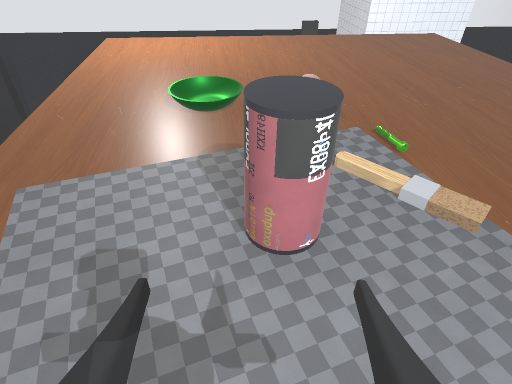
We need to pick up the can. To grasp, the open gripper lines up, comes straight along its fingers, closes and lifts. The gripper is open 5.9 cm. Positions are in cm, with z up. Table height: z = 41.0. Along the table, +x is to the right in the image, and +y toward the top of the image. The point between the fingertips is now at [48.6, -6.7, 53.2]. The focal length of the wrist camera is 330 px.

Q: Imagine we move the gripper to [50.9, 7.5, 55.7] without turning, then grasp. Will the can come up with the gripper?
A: No.

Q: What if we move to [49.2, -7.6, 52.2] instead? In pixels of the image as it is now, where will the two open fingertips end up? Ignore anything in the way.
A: [167, 333] and [377, 334]

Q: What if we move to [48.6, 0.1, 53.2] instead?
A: [188, 159] and [319, 160]
